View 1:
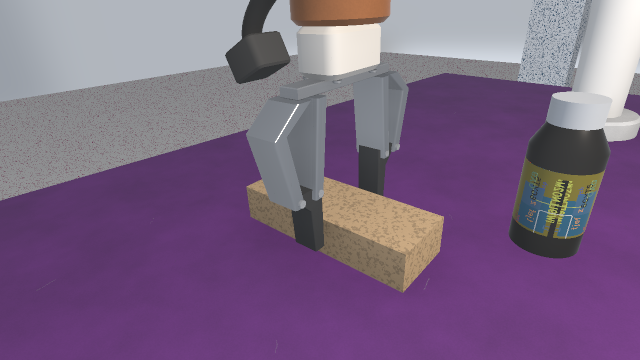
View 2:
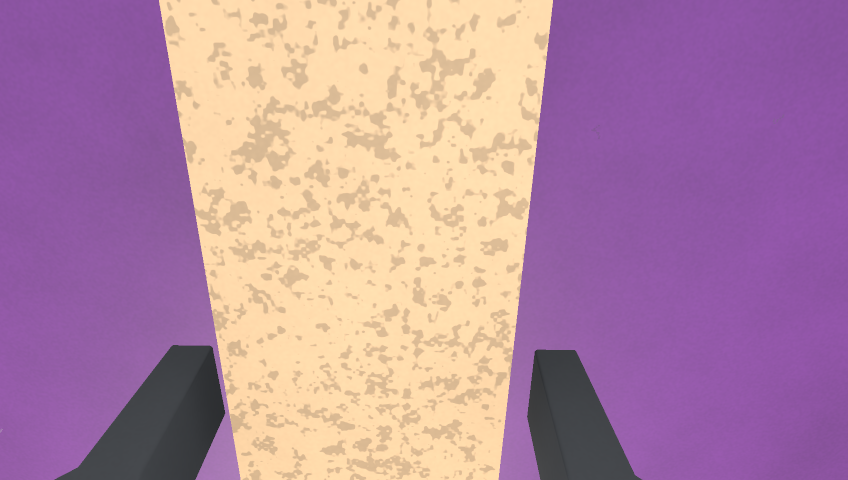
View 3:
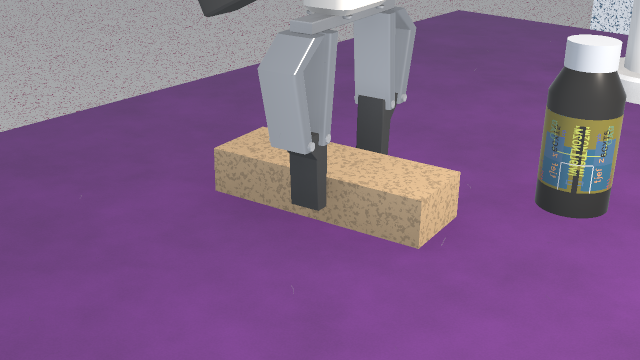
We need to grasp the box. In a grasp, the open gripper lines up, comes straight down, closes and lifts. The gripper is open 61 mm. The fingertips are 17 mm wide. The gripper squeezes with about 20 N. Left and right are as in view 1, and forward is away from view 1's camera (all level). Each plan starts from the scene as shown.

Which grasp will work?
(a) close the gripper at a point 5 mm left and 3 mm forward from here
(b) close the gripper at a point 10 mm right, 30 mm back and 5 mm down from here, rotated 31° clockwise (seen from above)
(a)

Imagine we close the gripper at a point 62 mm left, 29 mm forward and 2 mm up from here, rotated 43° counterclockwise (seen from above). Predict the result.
It slips out as the fingers close.

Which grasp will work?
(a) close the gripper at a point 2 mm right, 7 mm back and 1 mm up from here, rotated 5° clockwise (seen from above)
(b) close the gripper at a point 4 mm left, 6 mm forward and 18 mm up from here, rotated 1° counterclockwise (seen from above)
(a)

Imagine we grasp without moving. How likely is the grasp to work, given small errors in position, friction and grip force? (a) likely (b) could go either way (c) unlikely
a

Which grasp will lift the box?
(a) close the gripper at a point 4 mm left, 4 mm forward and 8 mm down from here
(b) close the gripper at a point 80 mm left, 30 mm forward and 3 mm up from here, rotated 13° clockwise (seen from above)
(a)

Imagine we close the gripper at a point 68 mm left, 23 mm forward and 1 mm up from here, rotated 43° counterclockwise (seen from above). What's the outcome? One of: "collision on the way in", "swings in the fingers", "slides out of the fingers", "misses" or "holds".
slides out of the fingers

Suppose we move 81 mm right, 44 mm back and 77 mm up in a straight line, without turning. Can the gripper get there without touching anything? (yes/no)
yes

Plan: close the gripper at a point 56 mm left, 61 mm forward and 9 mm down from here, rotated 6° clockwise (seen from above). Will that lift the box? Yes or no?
No

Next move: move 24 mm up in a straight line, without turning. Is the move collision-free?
Yes

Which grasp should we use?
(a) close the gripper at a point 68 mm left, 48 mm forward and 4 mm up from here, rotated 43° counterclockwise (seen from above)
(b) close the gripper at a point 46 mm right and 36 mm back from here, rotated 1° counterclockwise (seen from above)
(b)
